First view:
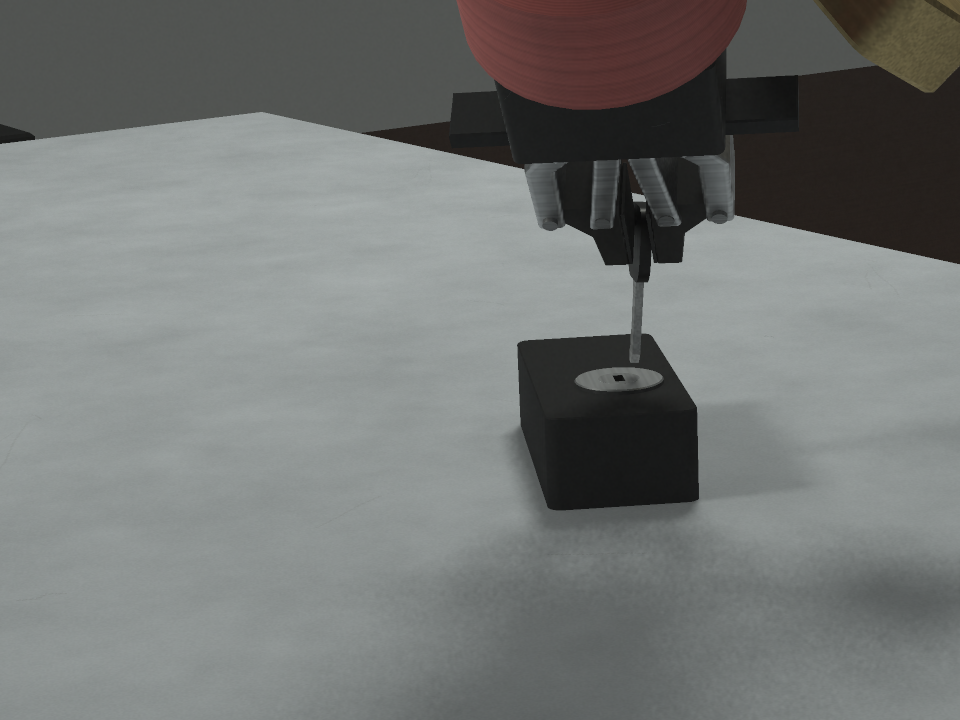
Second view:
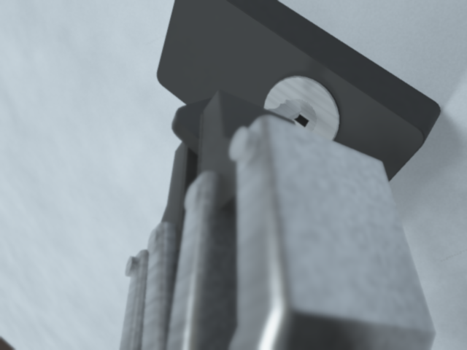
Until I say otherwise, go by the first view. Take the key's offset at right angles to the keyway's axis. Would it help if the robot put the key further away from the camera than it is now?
No
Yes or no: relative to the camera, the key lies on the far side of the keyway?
Yes
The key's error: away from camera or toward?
Away from the camera.
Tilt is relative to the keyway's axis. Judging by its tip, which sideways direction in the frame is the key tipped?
Left
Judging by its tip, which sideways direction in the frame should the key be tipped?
Right
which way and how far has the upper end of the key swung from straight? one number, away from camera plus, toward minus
+2°
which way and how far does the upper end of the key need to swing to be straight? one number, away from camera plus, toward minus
-2°
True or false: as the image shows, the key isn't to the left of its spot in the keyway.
True
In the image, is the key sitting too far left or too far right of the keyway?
Right
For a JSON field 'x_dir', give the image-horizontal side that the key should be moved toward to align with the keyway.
left
